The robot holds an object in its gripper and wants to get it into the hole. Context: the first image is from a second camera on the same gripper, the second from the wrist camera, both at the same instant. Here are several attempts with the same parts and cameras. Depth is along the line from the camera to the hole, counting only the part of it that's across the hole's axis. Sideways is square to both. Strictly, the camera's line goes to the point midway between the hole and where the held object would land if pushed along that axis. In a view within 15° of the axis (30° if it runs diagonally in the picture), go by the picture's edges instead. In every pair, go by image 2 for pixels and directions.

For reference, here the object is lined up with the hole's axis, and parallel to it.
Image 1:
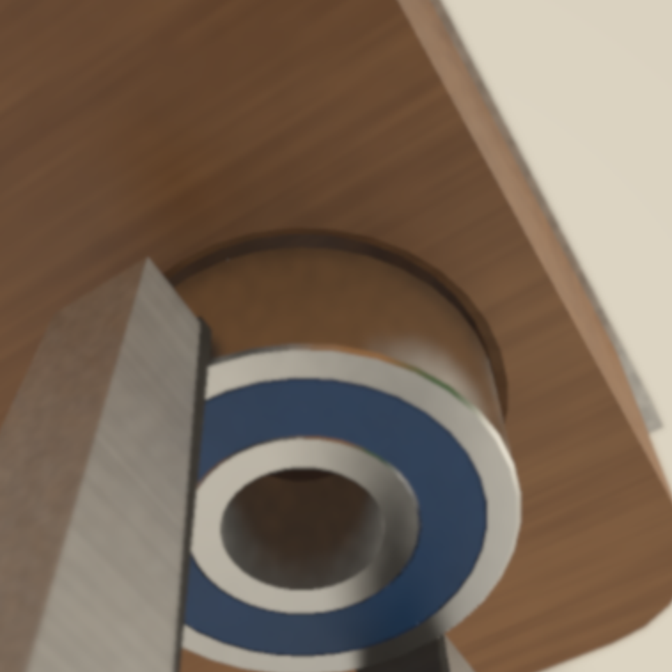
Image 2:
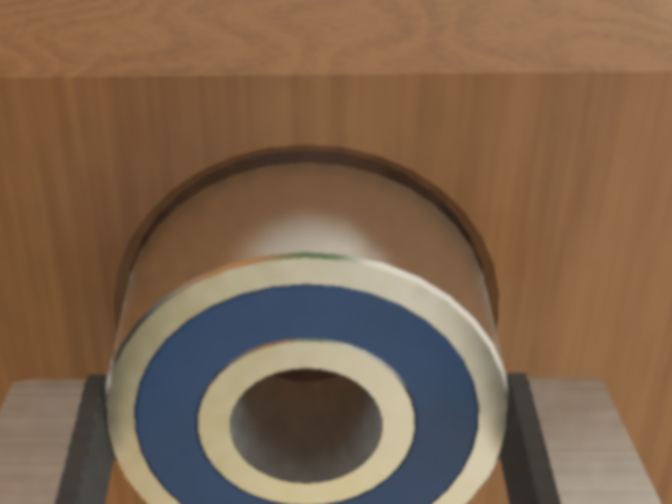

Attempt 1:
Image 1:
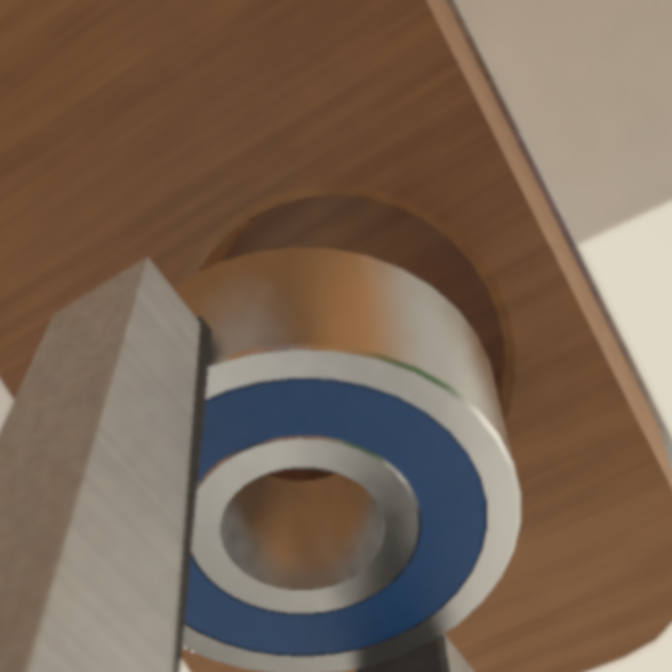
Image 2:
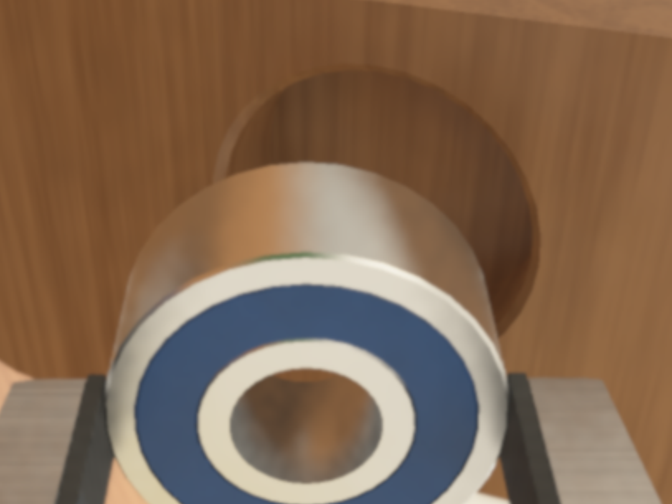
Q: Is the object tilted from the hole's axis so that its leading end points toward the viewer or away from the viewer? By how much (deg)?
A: away, 10 degrees
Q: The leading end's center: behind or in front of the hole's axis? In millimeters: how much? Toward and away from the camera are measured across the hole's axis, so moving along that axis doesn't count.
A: 0.0 mm
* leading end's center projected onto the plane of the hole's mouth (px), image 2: [368, 232]
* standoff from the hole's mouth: 17.7 mm

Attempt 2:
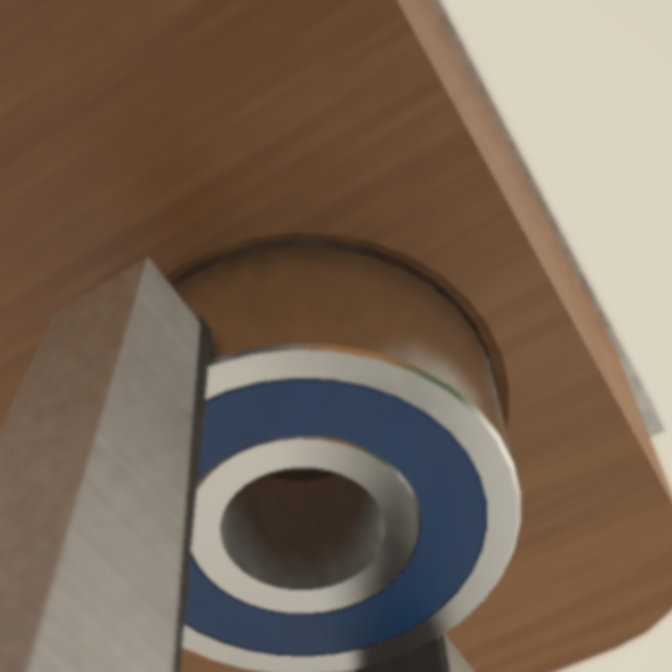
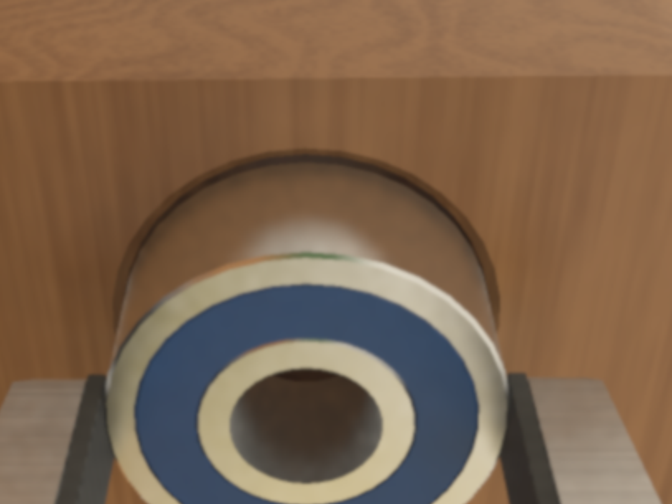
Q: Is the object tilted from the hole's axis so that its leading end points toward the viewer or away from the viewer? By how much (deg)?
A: 0 degrees
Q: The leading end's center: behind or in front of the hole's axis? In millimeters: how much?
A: 0.0 mm
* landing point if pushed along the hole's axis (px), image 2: [305, 327]
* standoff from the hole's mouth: 0.2 mm

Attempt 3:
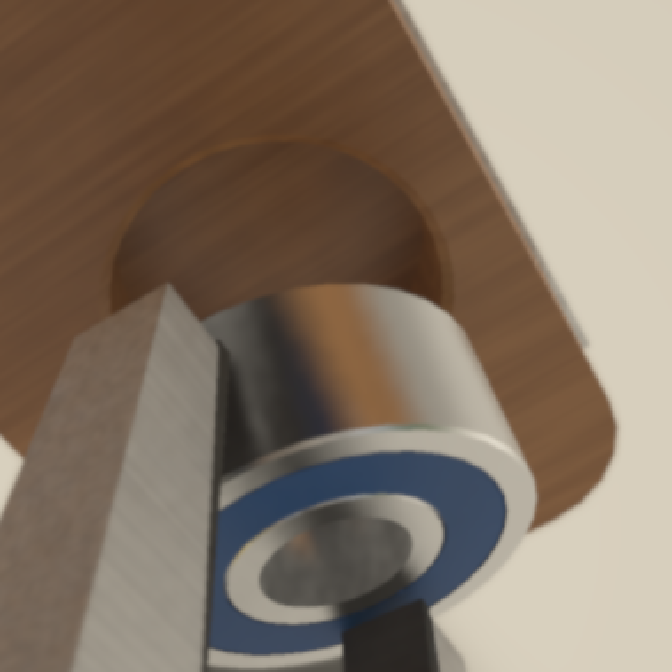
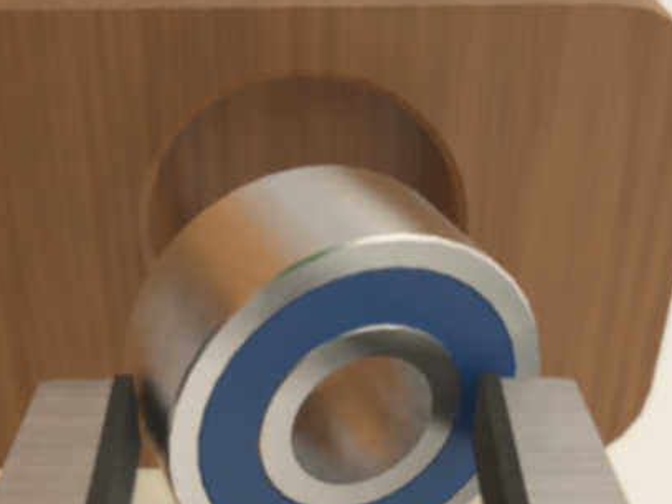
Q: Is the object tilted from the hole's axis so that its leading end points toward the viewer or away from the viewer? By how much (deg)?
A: 0 degrees
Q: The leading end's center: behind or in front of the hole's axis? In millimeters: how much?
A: 0.0 mm
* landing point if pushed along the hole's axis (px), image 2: [302, 233]
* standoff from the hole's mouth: 21.0 mm

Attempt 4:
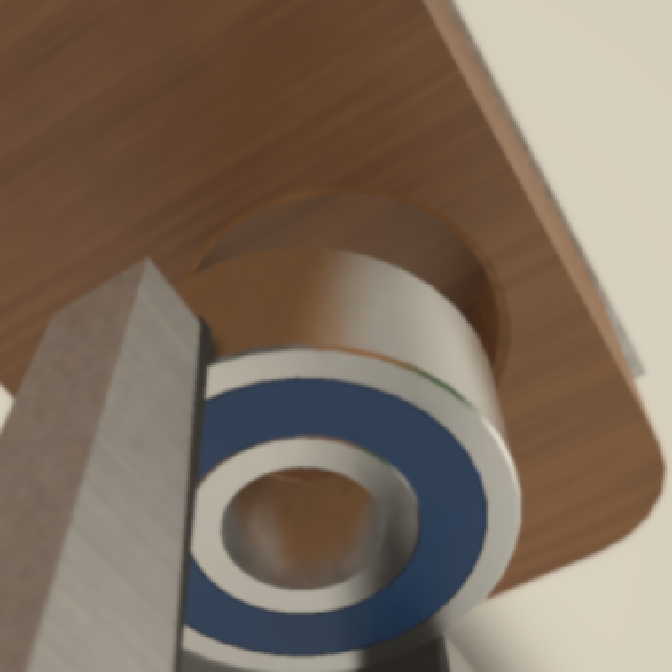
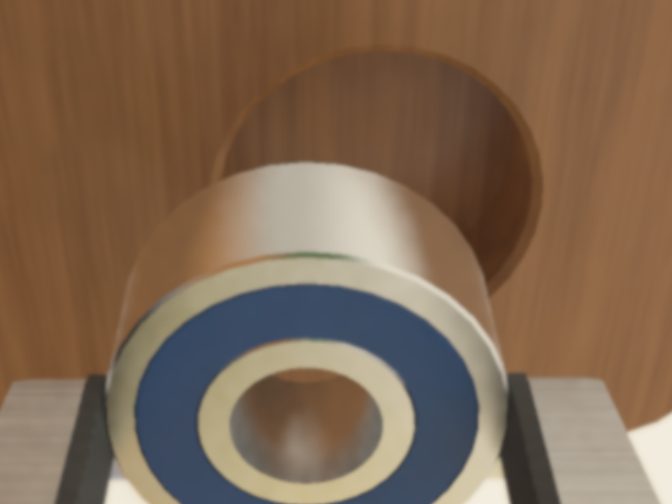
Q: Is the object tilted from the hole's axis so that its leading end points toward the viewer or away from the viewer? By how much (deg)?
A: 0 degrees
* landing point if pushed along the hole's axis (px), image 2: [305, 209]
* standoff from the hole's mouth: 21.4 mm

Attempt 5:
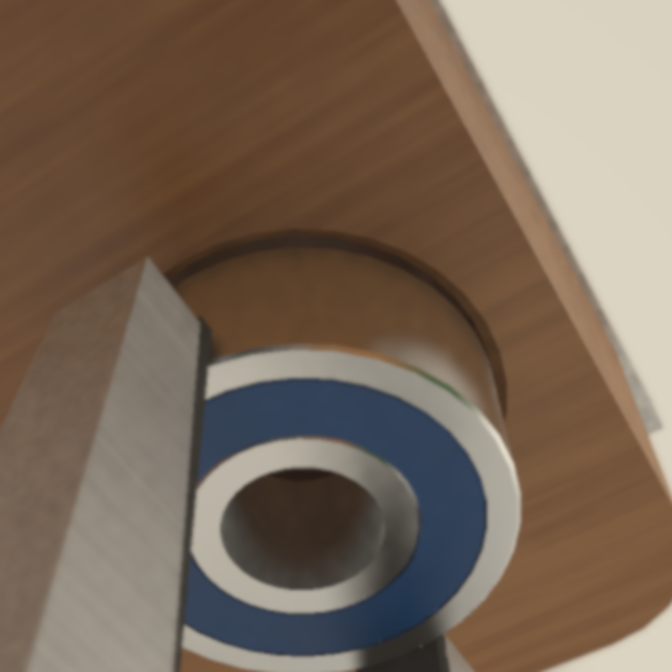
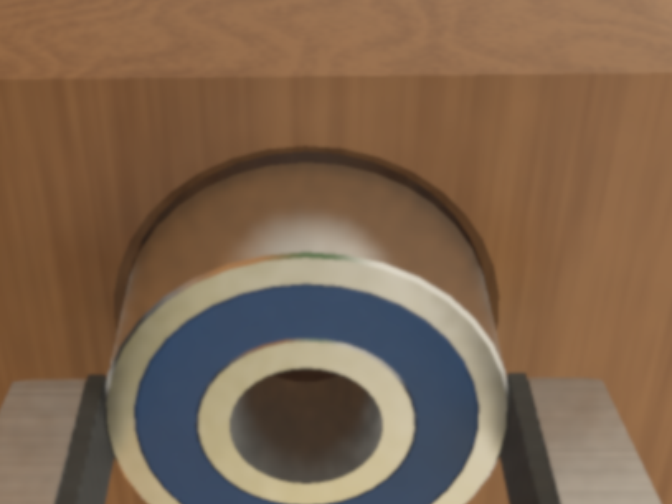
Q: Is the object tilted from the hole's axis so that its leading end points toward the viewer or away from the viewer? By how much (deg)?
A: 0 degrees
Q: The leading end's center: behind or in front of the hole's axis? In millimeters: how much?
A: in front, 0.1 mm
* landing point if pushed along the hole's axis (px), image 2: [305, 322]
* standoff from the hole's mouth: 0.9 mm
